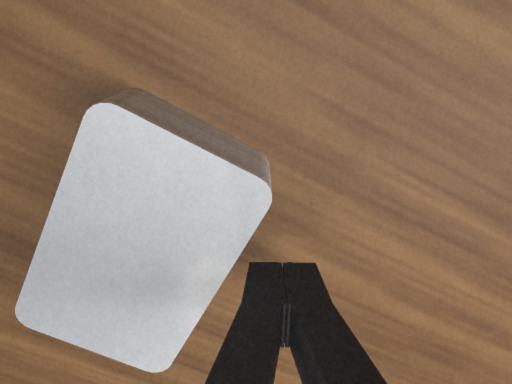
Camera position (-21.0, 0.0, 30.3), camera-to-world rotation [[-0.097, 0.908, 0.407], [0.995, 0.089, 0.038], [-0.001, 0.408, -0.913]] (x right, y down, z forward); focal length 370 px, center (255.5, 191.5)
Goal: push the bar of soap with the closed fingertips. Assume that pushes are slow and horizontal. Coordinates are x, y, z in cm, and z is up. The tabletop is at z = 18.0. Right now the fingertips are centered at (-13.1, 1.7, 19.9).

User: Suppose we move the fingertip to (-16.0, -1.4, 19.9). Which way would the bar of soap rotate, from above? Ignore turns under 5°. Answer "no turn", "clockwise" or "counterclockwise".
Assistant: counterclockwise

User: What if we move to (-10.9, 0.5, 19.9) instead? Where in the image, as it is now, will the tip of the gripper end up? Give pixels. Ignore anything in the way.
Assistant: (243, 328)
